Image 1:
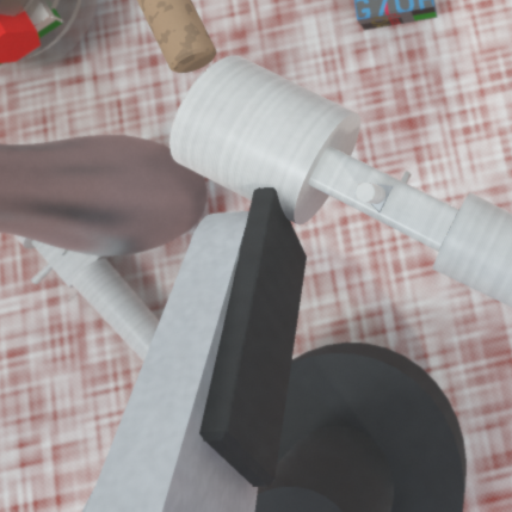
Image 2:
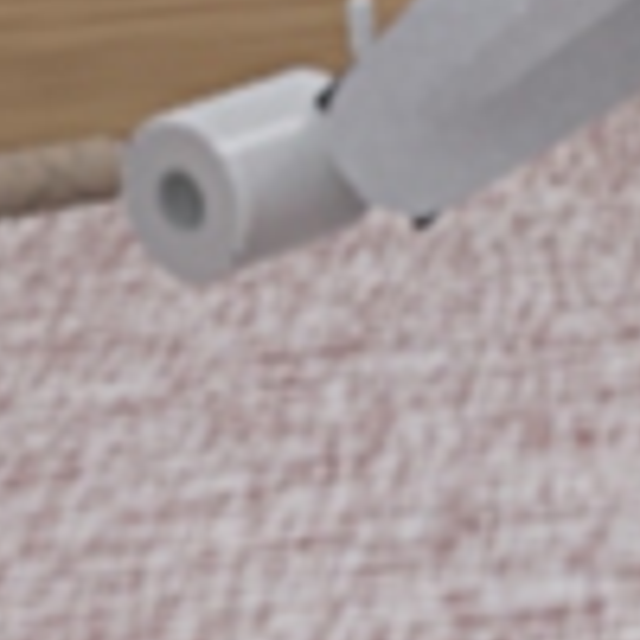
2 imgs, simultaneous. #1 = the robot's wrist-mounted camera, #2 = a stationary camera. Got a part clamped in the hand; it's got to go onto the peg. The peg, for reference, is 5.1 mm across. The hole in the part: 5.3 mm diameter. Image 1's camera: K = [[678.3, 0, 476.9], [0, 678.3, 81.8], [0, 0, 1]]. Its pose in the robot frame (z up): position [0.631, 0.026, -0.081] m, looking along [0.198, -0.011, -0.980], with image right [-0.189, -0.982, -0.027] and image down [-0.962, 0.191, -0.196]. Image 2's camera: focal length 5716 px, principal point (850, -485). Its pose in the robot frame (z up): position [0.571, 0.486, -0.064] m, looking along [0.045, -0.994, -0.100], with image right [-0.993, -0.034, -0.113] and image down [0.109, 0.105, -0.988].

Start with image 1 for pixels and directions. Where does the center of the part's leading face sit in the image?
(209, 108)
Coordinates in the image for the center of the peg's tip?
(194, 62)
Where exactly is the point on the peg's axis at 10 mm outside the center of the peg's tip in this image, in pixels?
(234, 142)
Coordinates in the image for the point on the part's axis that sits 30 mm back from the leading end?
(451, 229)
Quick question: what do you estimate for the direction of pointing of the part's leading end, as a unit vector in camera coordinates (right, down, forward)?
[-0.90, -0.42, 0.12]
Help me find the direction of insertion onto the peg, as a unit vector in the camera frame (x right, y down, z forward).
[-0.49, -0.85, 0.18]
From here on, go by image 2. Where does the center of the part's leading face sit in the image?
(180, 201)
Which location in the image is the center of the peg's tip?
(117, 168)
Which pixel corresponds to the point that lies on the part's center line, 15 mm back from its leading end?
(315, 154)
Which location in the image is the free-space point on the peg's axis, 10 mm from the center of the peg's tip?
(244, 147)
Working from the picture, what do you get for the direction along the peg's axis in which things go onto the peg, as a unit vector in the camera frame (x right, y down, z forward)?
[-0.95, 0.14, -0.27]
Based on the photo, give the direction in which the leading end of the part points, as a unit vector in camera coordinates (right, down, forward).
[-0.62, 0.16, -0.77]
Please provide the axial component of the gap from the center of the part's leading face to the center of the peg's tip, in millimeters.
4.3 mm
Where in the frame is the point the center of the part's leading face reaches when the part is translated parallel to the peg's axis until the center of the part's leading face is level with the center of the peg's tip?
(125, 211)
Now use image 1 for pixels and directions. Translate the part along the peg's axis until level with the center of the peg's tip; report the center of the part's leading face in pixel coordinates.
(193, 75)
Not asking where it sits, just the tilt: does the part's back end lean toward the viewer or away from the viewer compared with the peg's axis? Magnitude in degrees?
toward, 12°
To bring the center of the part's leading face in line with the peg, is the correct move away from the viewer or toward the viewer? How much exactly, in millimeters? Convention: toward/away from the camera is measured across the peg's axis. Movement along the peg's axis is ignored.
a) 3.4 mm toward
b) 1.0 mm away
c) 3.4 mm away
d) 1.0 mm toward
a
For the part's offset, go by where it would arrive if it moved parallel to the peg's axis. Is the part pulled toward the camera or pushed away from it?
pushed
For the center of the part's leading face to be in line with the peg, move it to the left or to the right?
right
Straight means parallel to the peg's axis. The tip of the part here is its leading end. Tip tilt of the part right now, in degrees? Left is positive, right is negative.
+33°
